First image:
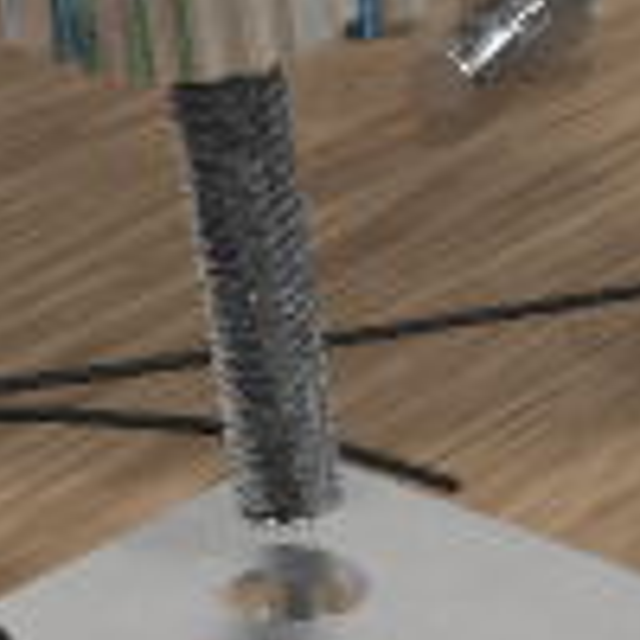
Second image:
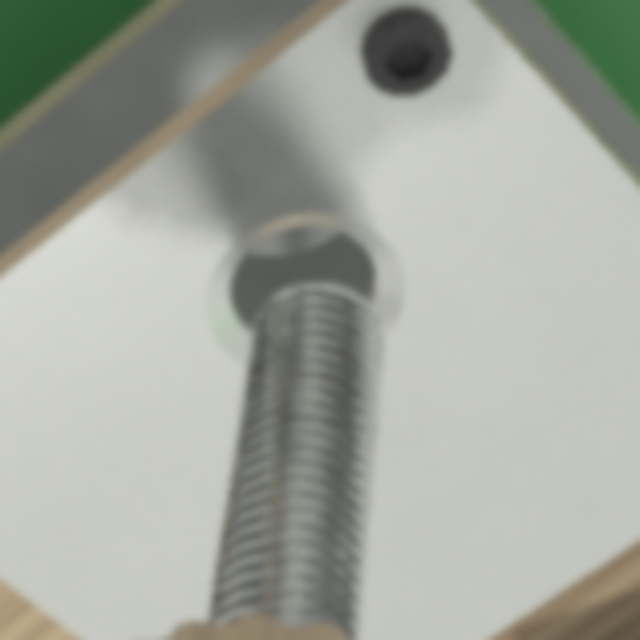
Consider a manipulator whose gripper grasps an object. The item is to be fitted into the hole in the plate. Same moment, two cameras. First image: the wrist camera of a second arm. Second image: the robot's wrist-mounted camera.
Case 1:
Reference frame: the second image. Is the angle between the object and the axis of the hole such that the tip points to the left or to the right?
Right
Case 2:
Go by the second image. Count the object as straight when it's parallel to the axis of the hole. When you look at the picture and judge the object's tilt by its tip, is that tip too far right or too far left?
The tip is too far right.
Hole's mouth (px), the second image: [305, 298]
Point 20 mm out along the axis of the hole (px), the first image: [303, 373]
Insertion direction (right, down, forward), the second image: [-0.10, -0.66, 0.74]
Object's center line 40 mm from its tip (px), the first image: [222, 66]
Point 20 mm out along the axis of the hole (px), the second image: [343, 466]
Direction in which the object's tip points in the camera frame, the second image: [0.11, -0.66, 0.74]
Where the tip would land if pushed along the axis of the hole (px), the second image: [307, 282]
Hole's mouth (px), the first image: [288, 582]
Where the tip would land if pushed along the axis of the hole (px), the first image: [286, 574]
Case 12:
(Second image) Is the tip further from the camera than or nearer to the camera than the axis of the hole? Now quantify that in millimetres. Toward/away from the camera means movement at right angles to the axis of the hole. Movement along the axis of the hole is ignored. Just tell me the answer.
Nearer, 1.4 mm
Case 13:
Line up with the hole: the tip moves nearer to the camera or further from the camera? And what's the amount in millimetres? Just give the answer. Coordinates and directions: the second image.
Further, 1.4 mm
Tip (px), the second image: [319, 335]
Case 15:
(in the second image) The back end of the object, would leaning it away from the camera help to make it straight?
Yes
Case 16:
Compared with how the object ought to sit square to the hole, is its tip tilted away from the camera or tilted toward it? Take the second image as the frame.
Away from the camera
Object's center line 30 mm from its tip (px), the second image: [284, 613]
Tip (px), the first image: [290, 506]
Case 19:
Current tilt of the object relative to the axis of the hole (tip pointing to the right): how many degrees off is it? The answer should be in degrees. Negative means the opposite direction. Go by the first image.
12
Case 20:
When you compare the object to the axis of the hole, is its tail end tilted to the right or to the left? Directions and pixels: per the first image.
Left
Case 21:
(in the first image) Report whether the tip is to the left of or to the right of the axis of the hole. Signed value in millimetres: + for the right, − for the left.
-0.3
